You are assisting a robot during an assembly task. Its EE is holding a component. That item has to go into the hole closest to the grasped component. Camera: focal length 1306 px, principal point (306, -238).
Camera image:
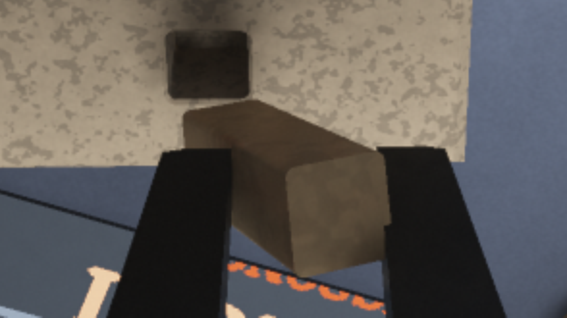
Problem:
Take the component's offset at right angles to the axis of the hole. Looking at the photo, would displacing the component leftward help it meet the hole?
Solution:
Yes

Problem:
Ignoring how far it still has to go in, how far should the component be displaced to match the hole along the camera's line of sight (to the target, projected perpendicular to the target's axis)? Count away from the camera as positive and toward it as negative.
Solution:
-2.2 mm

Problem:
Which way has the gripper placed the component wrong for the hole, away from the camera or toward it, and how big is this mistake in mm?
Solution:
Away from the camera, 2.2 mm.

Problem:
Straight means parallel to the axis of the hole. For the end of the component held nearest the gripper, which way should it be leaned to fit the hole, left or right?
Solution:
left

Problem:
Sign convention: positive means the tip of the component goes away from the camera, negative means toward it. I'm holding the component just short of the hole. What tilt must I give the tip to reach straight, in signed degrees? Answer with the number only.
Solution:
-31

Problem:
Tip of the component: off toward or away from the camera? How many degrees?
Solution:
Away, 31°

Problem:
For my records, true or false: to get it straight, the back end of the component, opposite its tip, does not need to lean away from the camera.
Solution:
False
